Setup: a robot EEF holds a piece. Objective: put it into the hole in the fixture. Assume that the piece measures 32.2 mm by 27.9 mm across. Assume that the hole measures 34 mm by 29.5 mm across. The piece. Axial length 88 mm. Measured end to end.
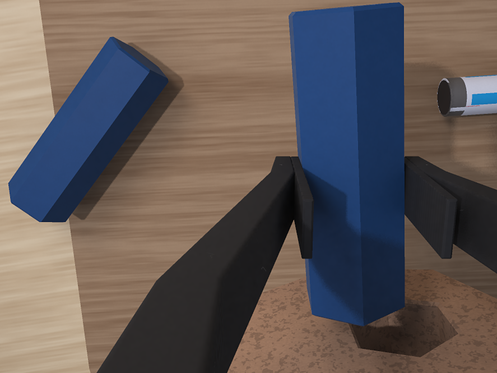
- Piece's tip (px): [353, 299]
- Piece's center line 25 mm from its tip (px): [350, 226]
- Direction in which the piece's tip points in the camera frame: [0.09, 0.95, 0.31]
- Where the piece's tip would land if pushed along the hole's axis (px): [356, 327]
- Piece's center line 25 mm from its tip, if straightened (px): [344, 225]
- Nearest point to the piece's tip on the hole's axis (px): [398, 296]

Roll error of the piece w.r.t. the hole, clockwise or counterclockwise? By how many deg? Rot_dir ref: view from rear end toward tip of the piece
2° clockwise

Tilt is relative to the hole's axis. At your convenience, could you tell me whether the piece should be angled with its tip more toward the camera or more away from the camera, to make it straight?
Toward

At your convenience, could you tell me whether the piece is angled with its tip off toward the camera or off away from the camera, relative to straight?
Away

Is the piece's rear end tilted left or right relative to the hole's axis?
Right

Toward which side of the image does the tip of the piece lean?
Left

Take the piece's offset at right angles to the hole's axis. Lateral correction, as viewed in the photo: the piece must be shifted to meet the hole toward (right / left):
Right

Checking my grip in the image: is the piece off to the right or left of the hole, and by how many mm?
Left, 13.7 mm
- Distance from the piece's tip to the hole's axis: 13.7 mm
